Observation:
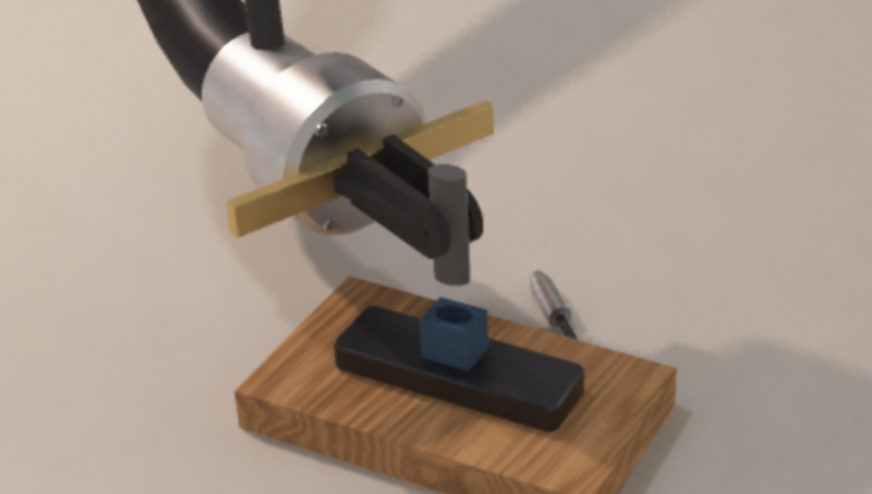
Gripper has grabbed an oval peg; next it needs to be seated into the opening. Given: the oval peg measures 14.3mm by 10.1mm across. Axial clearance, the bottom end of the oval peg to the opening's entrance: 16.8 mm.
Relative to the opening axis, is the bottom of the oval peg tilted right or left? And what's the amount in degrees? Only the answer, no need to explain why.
0 degrees
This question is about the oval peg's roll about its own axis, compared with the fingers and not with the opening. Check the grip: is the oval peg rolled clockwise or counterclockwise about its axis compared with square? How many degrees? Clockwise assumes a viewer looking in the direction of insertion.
counterclockwise, 25 degrees
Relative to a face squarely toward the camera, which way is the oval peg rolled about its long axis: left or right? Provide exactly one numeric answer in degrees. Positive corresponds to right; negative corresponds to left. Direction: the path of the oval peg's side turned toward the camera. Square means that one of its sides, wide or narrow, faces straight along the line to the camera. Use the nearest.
-30
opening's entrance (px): (453, 313)
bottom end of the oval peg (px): (452, 277)
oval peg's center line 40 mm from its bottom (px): (448, 185)
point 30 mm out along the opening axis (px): (450, 247)
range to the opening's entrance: 62.5 cm
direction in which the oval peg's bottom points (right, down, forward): [-0.03, 0.85, 0.53]
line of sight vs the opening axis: 53 degrees
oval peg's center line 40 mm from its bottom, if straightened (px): (448, 185)
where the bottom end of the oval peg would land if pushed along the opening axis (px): (453, 313)
